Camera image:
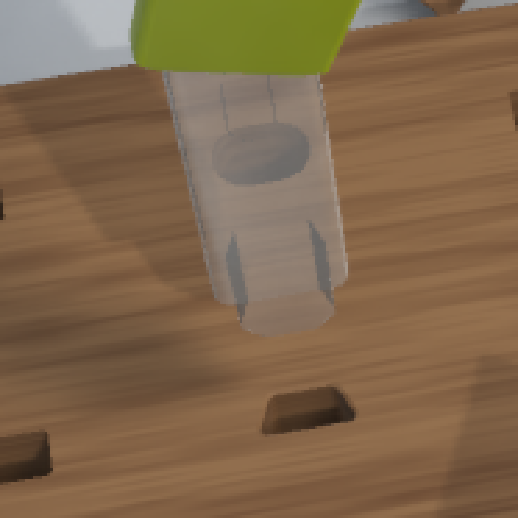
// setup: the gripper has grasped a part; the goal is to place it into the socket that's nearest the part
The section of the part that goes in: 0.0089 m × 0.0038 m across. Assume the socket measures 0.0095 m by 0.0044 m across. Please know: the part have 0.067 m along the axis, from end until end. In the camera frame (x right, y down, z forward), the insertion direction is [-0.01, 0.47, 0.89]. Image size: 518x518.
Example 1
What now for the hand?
It's lined up and straight, so slide it straight in.
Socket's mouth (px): (305, 407)
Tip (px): (289, 324)
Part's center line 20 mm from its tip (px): (266, 204)
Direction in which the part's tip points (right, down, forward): [-0.01, 0.47, 0.89]
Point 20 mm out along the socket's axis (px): (285, 302)
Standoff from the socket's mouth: 16 mm
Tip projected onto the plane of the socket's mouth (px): (305, 407)
